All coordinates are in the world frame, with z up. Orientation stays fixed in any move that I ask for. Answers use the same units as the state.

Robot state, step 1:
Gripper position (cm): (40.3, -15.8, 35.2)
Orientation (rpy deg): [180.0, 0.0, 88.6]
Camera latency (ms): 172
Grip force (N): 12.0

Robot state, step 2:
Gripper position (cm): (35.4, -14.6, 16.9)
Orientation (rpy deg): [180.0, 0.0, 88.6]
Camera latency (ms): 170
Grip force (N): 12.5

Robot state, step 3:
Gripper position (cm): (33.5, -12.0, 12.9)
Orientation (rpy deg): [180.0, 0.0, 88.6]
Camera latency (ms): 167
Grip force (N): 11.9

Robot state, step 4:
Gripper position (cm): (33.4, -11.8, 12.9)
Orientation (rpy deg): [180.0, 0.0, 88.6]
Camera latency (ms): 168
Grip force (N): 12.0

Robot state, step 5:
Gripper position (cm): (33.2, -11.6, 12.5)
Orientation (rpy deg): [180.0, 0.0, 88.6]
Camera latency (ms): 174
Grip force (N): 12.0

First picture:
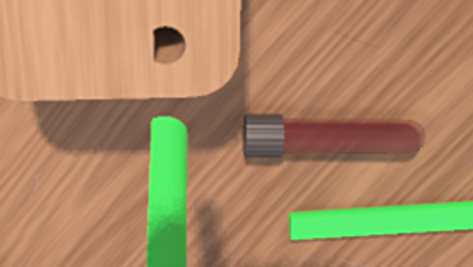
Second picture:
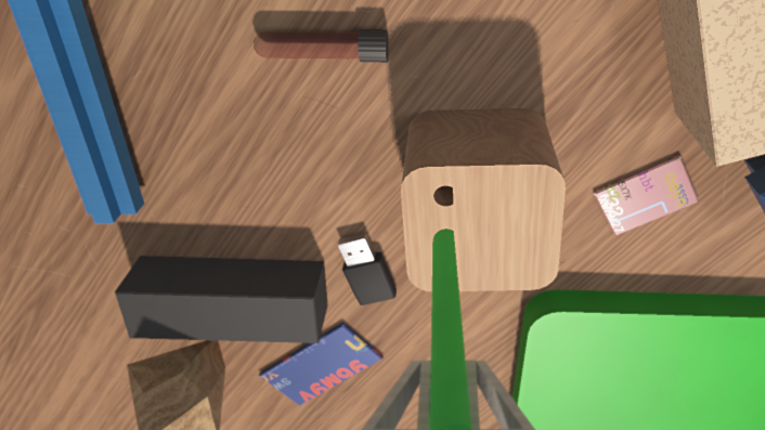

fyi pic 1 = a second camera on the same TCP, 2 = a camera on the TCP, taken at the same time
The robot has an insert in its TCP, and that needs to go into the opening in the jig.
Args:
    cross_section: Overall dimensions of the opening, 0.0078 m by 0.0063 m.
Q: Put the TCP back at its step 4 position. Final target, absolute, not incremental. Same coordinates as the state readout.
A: (33.4, -11.8, 12.9)
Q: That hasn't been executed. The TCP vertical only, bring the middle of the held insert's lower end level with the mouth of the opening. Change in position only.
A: (0.0, 0.0, -2.9)
